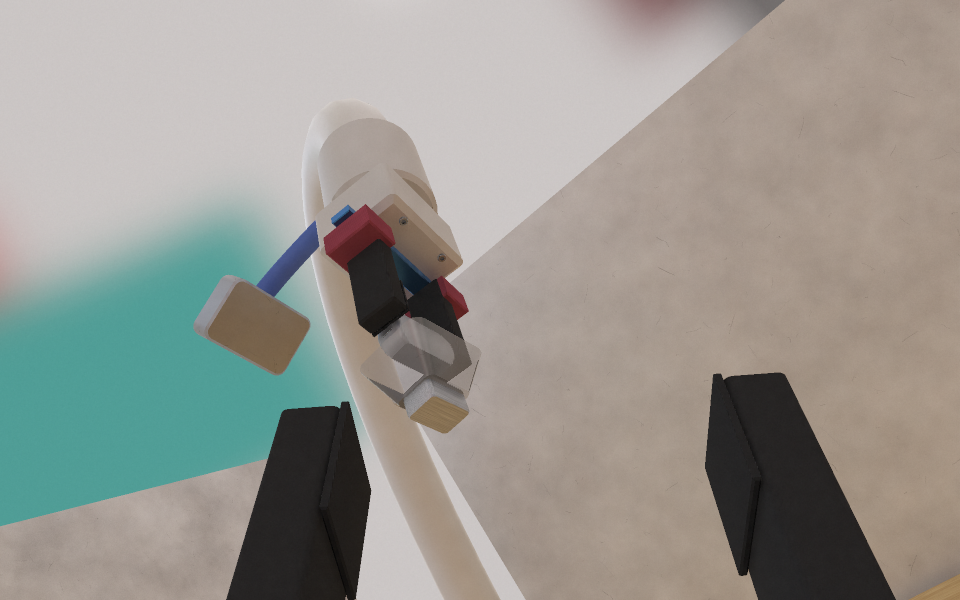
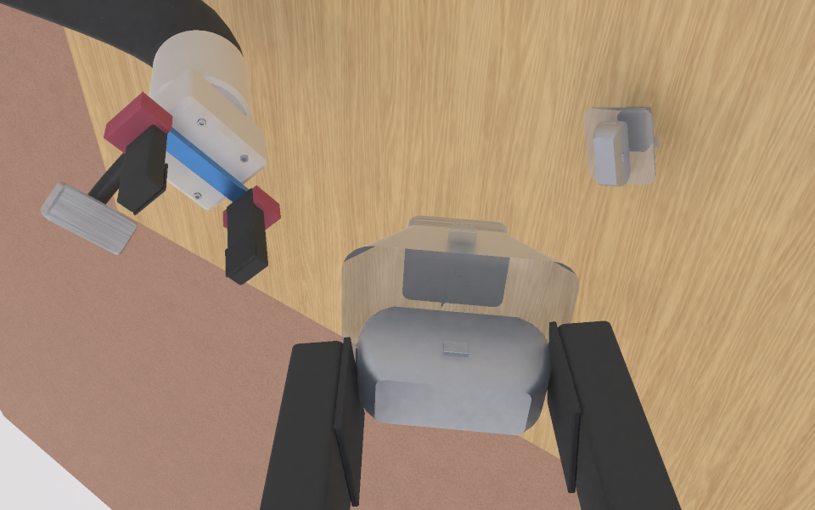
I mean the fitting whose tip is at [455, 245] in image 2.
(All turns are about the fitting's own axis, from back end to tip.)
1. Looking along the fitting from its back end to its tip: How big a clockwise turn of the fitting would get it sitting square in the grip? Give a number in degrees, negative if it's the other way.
-9
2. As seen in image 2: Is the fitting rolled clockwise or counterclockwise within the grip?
clockwise
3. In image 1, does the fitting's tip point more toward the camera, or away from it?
toward
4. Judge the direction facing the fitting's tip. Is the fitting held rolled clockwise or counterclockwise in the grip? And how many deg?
counterclockwise, 9°
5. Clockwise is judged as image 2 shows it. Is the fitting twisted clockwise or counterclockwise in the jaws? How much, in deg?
clockwise, 9°
